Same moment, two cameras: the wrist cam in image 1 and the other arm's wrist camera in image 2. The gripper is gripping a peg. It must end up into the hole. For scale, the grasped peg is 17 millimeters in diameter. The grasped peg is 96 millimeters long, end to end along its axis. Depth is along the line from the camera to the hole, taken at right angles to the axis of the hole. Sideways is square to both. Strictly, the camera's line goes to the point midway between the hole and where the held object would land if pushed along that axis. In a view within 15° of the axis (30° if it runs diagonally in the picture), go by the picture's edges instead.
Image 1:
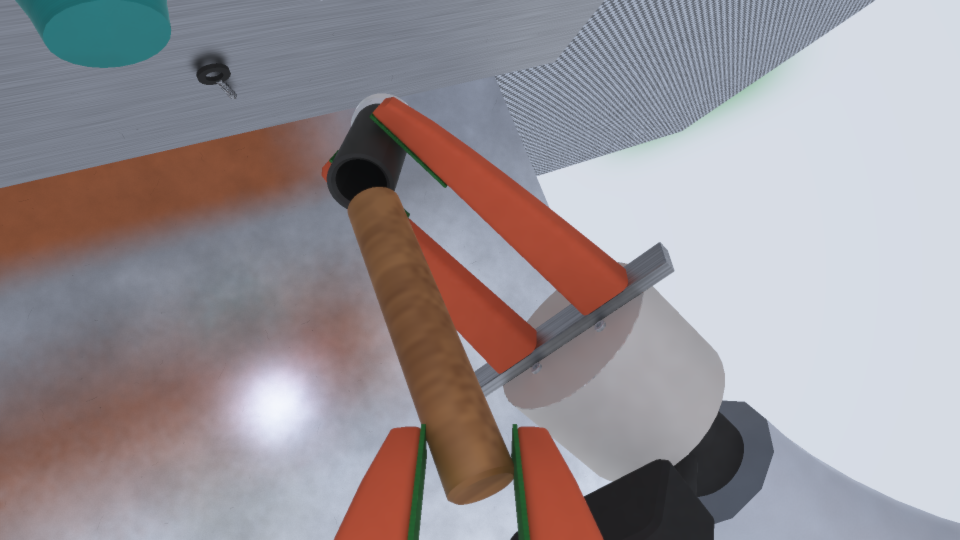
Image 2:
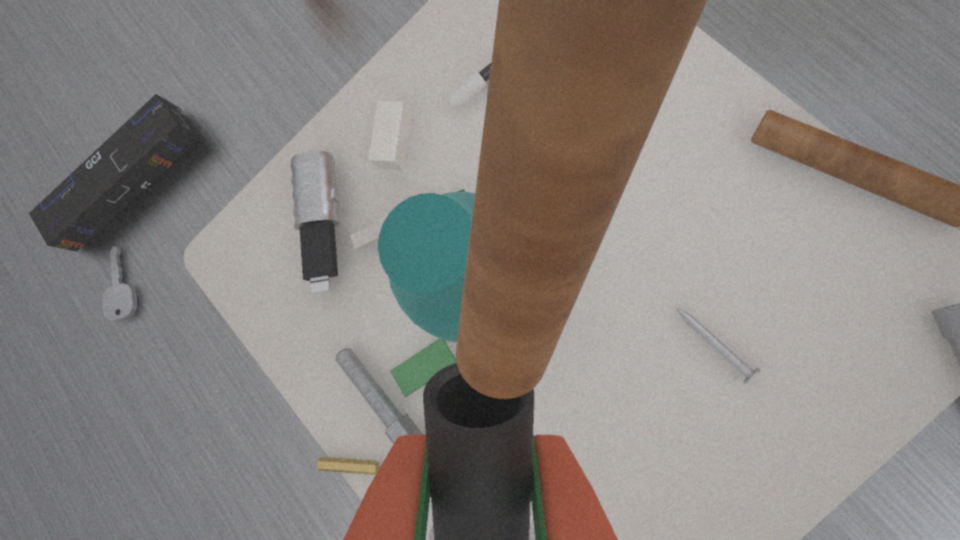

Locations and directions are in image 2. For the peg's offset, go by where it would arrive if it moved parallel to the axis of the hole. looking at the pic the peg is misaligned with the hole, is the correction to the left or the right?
to the left

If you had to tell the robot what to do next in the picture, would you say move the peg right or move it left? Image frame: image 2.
I'd say move it left.

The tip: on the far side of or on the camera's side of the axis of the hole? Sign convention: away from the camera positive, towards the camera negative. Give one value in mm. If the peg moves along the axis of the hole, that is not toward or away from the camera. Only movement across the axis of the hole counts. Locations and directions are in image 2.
-4.9

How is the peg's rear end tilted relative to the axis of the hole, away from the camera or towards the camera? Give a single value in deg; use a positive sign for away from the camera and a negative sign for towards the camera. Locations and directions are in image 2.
-28

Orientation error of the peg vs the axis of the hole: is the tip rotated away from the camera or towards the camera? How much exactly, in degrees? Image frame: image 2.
28° away

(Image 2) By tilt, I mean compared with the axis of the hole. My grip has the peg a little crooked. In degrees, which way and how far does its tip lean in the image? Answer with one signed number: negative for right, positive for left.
6°

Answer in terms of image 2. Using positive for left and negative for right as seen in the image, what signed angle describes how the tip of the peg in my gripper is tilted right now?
6°
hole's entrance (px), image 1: [360, 184]
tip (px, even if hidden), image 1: [373, 205]
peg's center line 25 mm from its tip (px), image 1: [395, 262]
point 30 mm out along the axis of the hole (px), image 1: [340, 233]
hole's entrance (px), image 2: [478, 393]
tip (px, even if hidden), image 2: [500, 357]
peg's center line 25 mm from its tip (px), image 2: [520, 286]
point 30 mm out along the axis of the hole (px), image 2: [475, 264]
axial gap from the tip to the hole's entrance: 12.8 mm
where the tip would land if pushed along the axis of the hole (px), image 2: [500, 409]
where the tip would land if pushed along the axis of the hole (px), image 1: [380, 185]
